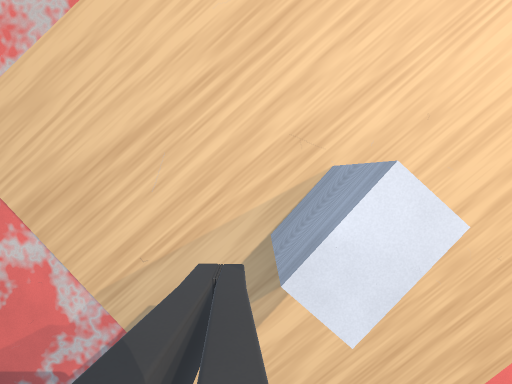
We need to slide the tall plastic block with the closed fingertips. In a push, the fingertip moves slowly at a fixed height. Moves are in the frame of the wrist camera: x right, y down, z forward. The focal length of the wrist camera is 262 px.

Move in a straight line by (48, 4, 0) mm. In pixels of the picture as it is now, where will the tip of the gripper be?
(330, 298)

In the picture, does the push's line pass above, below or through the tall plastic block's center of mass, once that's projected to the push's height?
Below it

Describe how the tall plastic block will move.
It slides, and turns counterclockwise by about 20° (seen from above).
